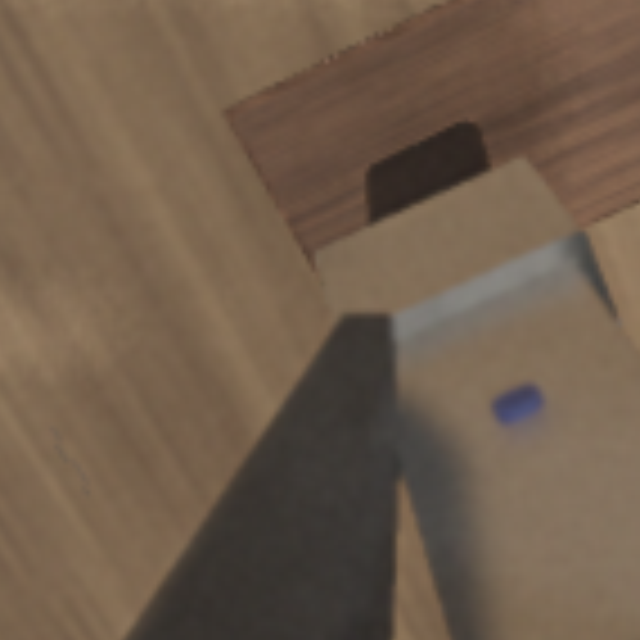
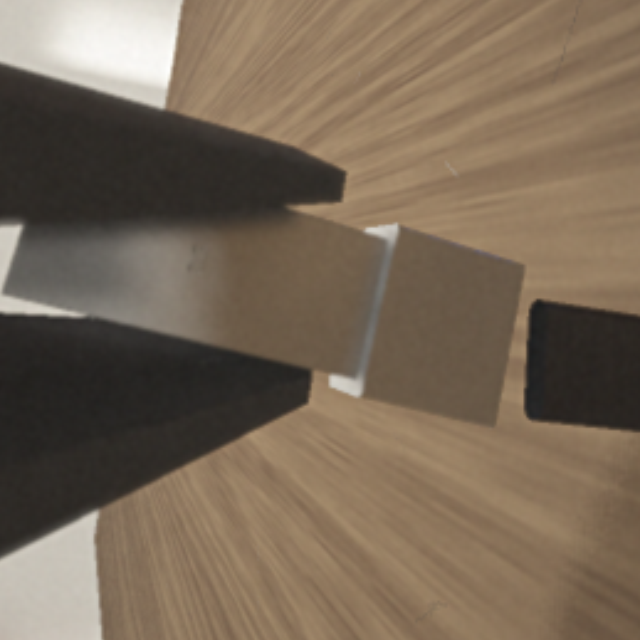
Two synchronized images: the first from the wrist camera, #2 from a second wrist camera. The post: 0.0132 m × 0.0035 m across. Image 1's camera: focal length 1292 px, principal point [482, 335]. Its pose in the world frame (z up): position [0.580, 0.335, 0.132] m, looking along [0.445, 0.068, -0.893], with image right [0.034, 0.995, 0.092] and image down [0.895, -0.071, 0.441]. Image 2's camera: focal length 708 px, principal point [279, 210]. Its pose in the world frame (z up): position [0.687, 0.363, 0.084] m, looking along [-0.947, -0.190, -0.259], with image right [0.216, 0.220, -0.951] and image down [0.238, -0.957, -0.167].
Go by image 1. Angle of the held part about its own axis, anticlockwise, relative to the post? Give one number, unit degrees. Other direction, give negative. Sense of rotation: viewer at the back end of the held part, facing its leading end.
-3
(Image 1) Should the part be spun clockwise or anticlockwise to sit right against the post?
anticlockwise
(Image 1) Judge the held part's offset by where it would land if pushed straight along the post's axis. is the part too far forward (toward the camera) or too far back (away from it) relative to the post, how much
too far forward, 4.3 mm
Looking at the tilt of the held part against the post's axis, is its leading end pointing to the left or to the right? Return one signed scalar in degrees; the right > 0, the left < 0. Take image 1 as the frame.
-7
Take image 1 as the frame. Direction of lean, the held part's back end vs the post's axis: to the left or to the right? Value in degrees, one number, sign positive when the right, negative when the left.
7
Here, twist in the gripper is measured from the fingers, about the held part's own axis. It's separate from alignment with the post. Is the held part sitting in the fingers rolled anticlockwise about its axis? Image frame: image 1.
Yes
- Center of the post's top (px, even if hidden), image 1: [443, 282]
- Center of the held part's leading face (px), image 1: [439, 248]
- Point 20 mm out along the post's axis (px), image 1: [462, 401]
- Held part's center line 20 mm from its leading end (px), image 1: [494, 361]
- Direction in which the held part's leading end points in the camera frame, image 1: [-0.21, -0.42, 0.88]
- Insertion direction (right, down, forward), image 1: [-0.09, -0.44, 0.89]
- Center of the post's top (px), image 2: [535, 359]
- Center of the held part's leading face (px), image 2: [489, 342]
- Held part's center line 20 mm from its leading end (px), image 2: [331, 298]
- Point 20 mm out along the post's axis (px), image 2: [367, 337]
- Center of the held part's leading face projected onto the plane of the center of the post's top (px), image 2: [513, 345]
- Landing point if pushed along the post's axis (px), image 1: [436, 233]
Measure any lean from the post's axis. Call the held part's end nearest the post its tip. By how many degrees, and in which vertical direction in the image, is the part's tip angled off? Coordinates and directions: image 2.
7° down
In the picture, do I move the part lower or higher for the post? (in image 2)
Move it lower in the picture.
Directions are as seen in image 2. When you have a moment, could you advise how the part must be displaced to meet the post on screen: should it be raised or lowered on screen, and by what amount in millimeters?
Lowered, 1.2 mm
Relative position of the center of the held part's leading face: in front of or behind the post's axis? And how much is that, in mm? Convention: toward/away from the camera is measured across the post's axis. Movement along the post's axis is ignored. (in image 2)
4.2 mm behind
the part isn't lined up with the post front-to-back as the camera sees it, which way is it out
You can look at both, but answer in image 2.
back, away from the camera
